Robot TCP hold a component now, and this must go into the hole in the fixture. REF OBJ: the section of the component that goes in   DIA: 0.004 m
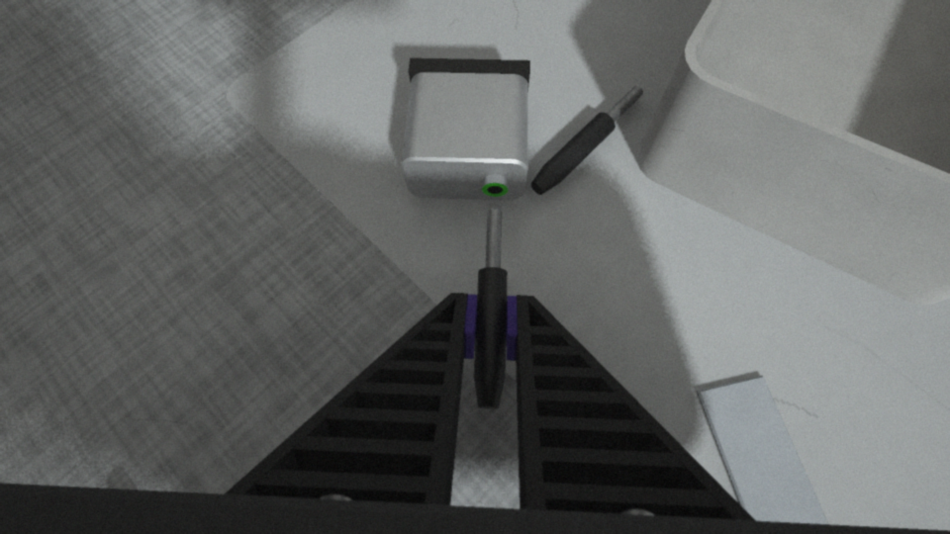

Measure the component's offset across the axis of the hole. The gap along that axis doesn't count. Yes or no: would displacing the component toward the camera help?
No
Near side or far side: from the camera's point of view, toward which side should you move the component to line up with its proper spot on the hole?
Far side
